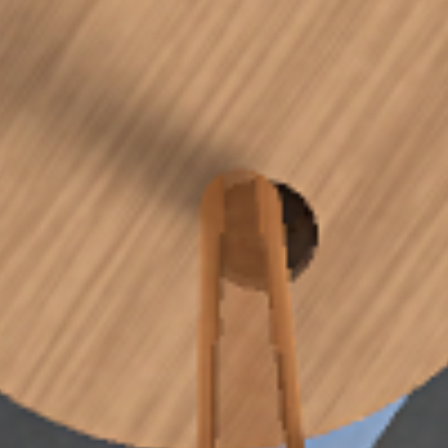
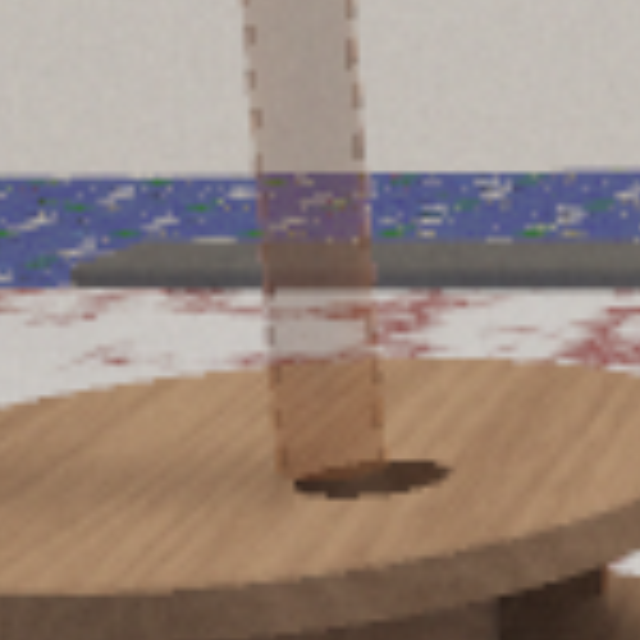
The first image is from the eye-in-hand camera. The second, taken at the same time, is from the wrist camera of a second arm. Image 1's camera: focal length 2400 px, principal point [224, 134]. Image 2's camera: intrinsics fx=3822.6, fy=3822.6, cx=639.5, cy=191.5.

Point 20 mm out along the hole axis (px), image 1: [263, 291]

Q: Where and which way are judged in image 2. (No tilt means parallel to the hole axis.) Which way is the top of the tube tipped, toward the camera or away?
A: toward

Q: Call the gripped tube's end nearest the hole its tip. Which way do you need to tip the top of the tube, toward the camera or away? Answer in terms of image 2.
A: away
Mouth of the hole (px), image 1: [260, 235]
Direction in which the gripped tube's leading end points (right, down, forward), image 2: [0.06, 0.98, 0.19]
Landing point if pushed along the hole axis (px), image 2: [332, 475]
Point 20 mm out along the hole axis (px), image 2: [346, 199]
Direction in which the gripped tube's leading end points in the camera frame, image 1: [0.00, -0.25, 0.97]
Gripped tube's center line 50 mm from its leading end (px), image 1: [248, 392]

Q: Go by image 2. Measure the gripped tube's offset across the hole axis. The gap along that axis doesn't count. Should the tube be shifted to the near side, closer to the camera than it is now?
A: Yes
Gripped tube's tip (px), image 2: [331, 466]
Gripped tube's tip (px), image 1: [240, 207]

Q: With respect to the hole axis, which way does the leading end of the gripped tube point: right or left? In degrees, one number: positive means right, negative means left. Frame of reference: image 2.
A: -1
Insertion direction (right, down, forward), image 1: [0.00, -0.21, 0.98]
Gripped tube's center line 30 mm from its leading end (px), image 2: [301, 49]
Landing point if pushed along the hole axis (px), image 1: [240, 206]
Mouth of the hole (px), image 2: [372, 478]

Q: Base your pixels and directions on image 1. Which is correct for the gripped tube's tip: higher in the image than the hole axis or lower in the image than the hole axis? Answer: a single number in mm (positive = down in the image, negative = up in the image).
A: -2.9

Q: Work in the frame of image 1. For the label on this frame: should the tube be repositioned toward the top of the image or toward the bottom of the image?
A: Bottom
